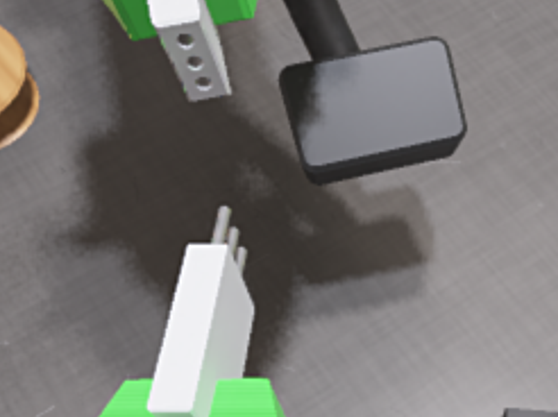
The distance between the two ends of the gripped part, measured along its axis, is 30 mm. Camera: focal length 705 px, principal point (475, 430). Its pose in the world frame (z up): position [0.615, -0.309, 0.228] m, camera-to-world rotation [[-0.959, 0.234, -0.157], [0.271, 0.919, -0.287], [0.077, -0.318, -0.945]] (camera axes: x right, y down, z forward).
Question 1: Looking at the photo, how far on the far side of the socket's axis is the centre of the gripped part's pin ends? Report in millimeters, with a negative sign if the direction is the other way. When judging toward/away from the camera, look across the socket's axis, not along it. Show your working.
Tip at (233, 231), socket at (194, 63)
Gap along the axis ≈ 24.8 mm
Pushed straight in, it lands at (203, 83)
Its miss has a component of 21.4 px to the far side
Scale that way ≈ 6.14 px/mm
Offset = 21.4 / 6.14 = 3.5 mm
Answer: +3.5
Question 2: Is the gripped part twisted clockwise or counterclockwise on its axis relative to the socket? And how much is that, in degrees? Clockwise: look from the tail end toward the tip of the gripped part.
0°
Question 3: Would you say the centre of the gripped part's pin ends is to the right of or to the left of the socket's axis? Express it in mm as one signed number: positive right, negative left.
+0.6
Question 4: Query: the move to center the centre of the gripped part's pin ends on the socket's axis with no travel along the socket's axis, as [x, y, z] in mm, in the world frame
[0.1, -0.1, 3.5]
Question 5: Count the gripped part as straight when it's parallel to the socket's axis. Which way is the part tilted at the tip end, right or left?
Right
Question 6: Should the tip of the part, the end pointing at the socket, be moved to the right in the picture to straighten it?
No
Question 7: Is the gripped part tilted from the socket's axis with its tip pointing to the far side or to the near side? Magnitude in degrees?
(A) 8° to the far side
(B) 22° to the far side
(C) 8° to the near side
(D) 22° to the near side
A
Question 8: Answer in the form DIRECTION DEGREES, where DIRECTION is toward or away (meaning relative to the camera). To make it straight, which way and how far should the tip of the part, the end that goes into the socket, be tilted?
toward 8
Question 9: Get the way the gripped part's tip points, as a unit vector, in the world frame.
[-0.27, -0.94, -0.19]
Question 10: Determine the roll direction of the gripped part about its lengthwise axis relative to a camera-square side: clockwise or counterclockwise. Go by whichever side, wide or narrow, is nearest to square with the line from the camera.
Counterclockwise
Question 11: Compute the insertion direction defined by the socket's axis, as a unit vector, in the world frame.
[0.00, -1.00, -0.02]
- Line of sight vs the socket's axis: 42°
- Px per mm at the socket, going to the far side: 6.4
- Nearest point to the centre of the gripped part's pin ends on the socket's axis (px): (225, 214)
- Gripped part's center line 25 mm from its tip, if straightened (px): (269, 407)
